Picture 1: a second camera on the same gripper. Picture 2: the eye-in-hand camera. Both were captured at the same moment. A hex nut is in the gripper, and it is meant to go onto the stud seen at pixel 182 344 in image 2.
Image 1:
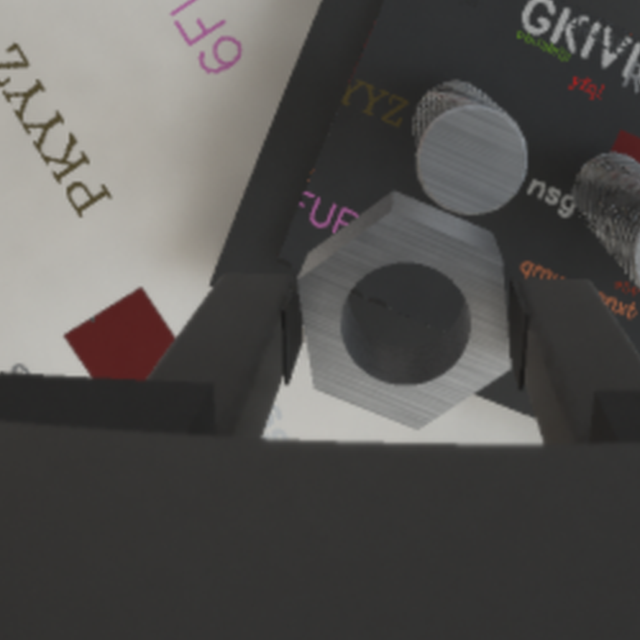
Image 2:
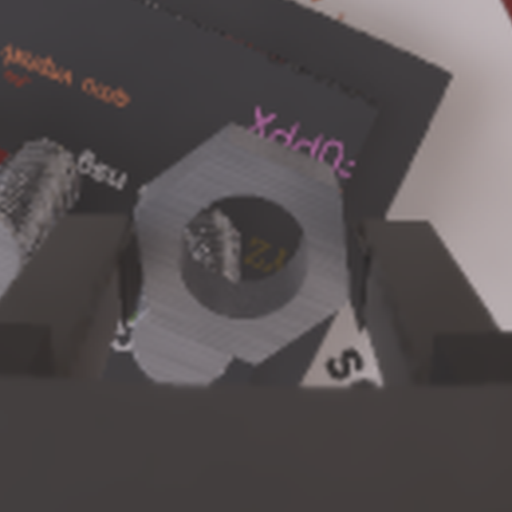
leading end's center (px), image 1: (406, 293)
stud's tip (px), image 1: (472, 160)
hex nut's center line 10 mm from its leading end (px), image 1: (405, 311)
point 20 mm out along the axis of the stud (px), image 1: (482, 181)
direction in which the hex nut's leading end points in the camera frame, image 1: [0.06, -0.26, 0.96]
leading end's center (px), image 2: (244, 226)
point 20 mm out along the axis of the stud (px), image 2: (173, 394)
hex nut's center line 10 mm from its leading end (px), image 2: (243, 244)
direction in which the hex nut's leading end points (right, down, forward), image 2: [0.06, -0.26, 0.96]
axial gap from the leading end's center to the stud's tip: 1.4 mm
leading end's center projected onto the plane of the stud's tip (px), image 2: (244, 224)
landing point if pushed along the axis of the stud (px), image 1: (406, 290)
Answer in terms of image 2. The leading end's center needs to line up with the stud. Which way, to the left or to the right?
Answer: left
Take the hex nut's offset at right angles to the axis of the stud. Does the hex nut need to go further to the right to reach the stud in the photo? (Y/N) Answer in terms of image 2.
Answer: N
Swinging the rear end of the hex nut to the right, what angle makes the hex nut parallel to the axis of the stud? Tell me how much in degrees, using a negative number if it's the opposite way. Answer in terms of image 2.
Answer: 0
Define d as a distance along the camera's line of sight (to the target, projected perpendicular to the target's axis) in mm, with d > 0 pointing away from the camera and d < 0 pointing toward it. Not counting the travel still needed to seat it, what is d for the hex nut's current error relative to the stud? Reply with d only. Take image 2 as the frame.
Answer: -24.4
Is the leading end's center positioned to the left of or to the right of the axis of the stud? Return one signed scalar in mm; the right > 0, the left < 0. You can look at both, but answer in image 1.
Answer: -11.1
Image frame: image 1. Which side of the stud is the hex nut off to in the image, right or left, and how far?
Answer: Left, 11.1 mm
